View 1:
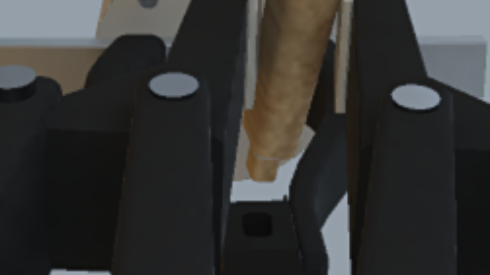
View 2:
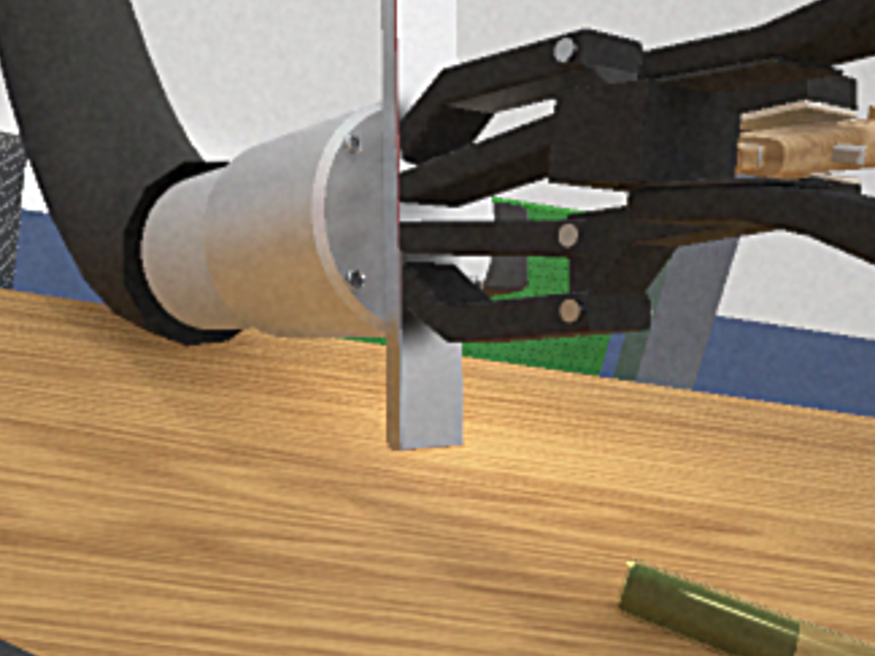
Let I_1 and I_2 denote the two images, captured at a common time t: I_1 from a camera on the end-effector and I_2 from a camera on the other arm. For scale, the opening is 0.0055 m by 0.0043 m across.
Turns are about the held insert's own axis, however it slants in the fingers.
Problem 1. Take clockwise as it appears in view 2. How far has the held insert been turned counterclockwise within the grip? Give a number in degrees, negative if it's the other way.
-17
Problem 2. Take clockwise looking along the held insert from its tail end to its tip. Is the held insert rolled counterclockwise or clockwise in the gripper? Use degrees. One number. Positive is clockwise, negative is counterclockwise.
-17
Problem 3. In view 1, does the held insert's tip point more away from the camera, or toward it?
Away
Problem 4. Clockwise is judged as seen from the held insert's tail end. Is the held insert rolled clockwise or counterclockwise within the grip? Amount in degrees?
Counterclockwise, 17°
